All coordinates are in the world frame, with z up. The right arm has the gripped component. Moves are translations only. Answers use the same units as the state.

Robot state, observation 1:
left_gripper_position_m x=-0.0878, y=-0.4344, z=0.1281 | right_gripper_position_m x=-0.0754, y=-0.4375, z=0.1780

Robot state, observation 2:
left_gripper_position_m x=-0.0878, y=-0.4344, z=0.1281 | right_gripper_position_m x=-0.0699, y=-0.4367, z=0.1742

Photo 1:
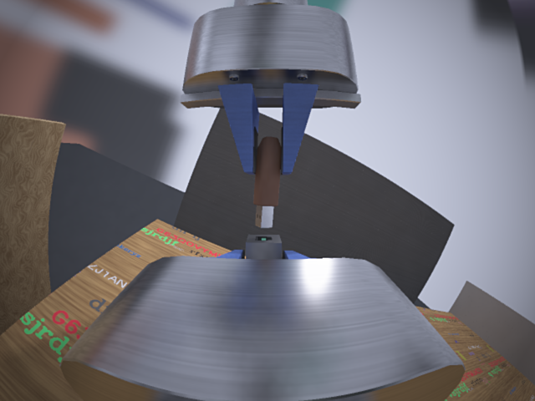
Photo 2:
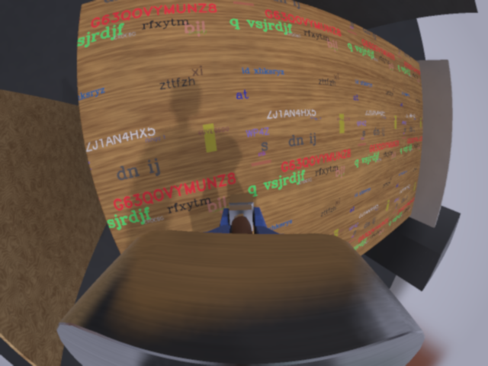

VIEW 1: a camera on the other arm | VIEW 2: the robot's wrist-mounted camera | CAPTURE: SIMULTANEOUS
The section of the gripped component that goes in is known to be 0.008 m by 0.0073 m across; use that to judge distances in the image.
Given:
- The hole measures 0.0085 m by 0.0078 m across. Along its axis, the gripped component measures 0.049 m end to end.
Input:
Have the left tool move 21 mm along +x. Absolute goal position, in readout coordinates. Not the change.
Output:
x=-0.0668, y=-0.4344, z=0.1281
